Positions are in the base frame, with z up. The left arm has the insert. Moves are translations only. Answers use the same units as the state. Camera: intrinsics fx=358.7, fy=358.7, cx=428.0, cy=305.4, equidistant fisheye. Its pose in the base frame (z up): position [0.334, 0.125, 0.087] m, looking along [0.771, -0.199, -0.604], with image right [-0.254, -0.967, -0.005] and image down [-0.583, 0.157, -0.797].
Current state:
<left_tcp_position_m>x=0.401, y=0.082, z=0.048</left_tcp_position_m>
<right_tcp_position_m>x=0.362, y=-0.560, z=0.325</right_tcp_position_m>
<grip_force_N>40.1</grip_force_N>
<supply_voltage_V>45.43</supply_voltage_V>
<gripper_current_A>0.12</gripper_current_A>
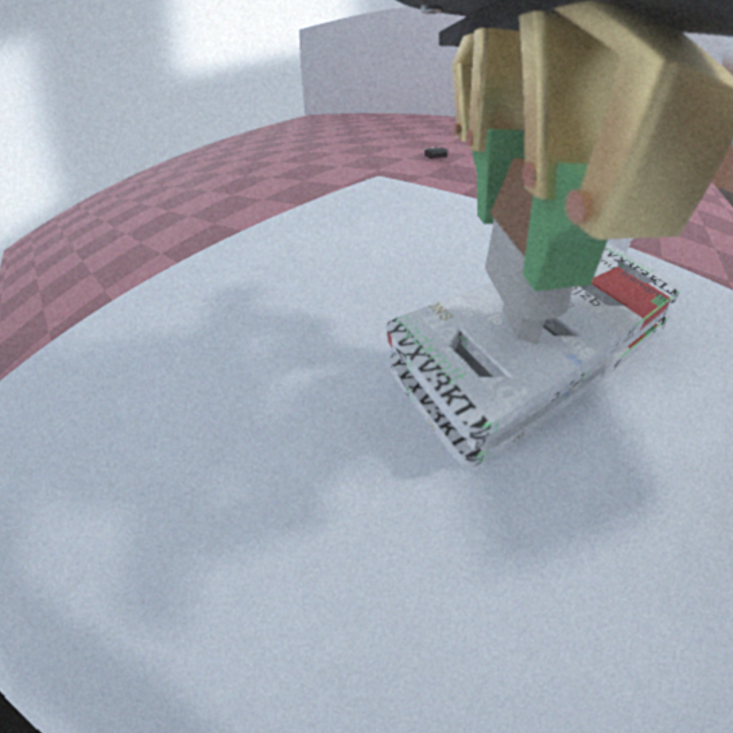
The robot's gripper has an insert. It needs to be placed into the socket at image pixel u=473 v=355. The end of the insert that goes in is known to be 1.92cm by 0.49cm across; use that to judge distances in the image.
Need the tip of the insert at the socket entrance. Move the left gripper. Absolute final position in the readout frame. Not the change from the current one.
x=0.395, y=0.097, z=0.045
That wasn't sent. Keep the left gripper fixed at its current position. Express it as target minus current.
x=0.000, y=0.000, z=0.000
